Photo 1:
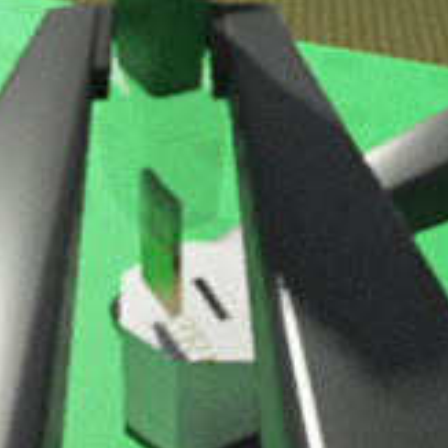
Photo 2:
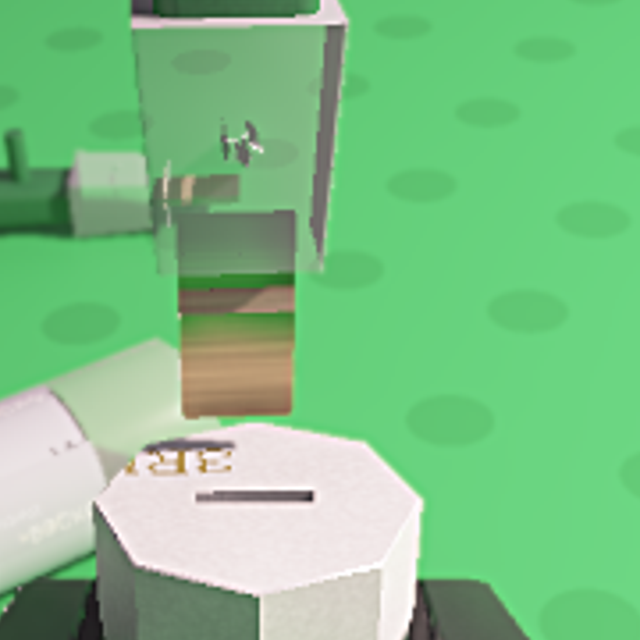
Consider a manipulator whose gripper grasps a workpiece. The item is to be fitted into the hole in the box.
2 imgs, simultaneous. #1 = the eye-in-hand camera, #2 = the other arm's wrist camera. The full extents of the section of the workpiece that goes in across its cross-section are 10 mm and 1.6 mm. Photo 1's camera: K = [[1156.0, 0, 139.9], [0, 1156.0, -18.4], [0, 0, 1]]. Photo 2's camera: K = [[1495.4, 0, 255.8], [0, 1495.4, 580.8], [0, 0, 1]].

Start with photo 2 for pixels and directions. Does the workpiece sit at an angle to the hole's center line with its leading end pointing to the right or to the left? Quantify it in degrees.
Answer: 0.0°
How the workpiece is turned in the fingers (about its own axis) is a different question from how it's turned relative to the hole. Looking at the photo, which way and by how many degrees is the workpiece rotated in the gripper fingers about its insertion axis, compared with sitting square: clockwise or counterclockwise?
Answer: counterclockwise, 26.0°
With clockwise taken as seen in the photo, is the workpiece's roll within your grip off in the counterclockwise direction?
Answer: Yes
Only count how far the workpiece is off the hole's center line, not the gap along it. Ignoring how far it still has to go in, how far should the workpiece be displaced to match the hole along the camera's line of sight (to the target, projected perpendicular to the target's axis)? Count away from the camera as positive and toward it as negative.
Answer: -8.4 mm
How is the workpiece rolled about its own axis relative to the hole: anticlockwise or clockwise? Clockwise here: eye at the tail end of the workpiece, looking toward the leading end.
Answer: Anticlockwise
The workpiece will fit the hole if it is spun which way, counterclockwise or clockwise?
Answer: clockwise
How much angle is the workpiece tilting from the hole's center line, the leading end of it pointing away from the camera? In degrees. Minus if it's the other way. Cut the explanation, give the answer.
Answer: 0.3
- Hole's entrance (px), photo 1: (210, 298)
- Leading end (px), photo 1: (160, 298)
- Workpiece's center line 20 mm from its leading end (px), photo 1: (159, 175)
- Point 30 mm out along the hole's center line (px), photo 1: (212, 117)
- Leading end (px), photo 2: (237, 413)
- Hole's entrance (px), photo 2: (255, 497)
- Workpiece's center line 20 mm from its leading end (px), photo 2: (235, 198)
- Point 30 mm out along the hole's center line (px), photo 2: (256, 157)
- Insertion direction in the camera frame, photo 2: [0.00, 0.82, 0.57]
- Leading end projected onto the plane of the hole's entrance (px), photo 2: (237, 450)
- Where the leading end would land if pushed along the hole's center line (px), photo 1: (161, 319)
